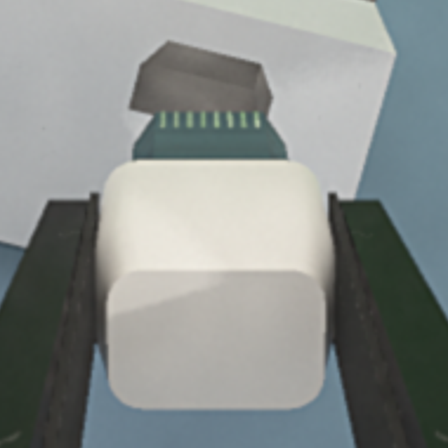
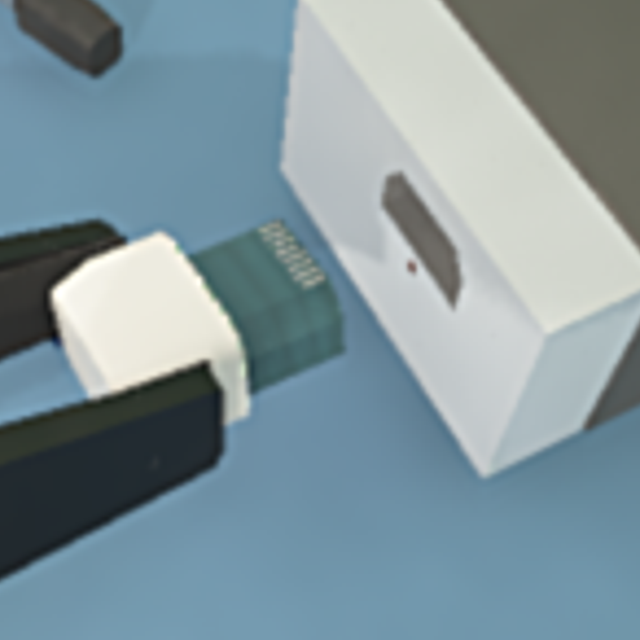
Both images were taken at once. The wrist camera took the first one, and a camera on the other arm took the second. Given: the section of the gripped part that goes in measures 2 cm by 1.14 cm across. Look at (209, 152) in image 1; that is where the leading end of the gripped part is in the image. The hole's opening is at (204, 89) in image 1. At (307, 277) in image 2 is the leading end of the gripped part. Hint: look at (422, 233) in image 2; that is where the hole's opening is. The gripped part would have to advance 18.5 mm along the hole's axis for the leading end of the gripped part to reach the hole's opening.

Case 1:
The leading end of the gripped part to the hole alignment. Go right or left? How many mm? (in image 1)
0.4 mm left
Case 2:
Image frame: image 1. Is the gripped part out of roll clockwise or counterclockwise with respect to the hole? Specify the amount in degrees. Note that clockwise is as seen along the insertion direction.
14.6° counterclockwise
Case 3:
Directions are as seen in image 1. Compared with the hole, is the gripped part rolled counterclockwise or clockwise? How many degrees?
14.6° counterclockwise
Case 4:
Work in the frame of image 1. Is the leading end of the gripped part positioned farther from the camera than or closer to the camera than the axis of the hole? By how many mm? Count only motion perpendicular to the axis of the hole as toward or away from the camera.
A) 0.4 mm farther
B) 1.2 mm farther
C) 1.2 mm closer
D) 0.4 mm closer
C
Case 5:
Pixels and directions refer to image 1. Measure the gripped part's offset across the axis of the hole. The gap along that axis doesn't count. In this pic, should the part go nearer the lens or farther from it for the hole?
Farther
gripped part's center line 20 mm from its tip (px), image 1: (213, 255)
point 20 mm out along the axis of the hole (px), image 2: (297, 286)
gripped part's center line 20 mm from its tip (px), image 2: (175, 334)
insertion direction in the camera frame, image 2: [0.88, -0.36, 0.30]
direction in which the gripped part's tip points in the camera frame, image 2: [0.88, -0.36, 0.30]
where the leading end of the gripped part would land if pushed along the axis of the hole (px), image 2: (423, 228)
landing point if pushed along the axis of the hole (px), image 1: (206, 81)
